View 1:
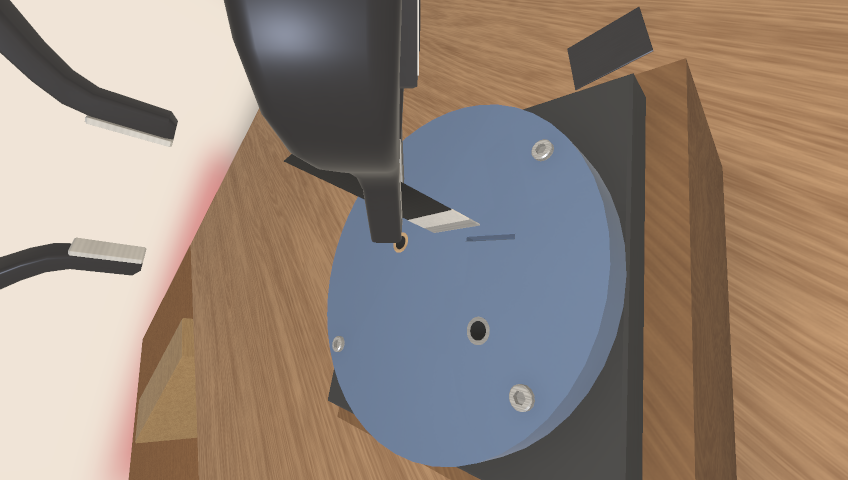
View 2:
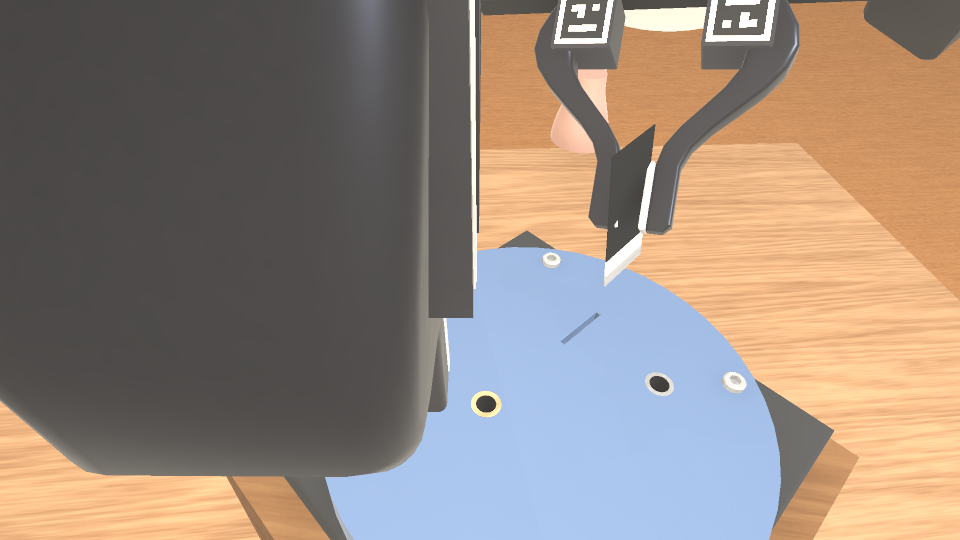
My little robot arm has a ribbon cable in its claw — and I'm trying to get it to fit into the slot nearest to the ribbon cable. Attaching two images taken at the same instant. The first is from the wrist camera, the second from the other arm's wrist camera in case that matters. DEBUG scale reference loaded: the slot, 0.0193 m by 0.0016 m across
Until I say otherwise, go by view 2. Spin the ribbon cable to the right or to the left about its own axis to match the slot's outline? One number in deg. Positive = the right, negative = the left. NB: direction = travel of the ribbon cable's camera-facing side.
0
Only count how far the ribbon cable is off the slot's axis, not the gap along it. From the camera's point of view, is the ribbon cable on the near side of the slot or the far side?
The far side.
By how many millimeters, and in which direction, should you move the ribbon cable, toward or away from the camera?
4 mm toward the camera
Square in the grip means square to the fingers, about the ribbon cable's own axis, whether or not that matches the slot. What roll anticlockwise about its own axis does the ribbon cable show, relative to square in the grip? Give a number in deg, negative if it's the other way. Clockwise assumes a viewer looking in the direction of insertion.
-24
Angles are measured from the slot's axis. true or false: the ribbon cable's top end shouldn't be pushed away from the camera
false
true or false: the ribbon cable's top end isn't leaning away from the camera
true
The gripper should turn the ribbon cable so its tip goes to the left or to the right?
So the tip goes to the left.
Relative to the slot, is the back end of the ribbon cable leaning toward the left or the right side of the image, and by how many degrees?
Toward the left side, 8 degrees
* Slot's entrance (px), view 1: [488, 237]
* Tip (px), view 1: [455, 228]
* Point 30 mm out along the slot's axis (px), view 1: [429, 209]
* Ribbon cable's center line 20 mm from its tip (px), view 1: [397, 199]
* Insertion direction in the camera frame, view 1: [0.69, 0.28, 0.67]
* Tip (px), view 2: [622, 269]
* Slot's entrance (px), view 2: [580, 327]
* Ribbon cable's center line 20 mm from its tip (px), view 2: [627, 219]
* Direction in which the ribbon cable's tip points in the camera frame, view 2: [0.11, 0.70, 0.70]
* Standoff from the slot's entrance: 26 mm
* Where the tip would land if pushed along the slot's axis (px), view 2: [605, 325]
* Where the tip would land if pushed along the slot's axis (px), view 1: [505, 251]
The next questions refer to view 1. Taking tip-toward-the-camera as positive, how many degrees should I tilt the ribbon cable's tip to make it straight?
-9 degrees
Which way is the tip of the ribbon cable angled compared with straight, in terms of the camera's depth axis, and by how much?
Toward the camera, 9°
